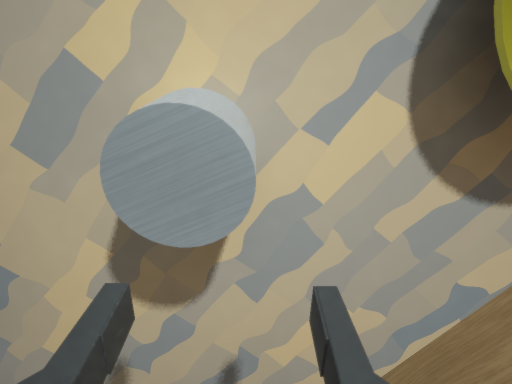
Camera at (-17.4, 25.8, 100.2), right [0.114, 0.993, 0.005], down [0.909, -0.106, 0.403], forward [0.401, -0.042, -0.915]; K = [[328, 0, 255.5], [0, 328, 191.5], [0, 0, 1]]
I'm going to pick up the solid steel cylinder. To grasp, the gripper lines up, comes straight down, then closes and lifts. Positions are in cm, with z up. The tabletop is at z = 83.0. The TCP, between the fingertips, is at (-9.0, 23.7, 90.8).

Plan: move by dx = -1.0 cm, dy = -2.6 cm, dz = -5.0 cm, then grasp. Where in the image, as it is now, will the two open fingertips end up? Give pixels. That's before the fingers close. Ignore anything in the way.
(110, 218) and (242, 221)

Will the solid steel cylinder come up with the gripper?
No.
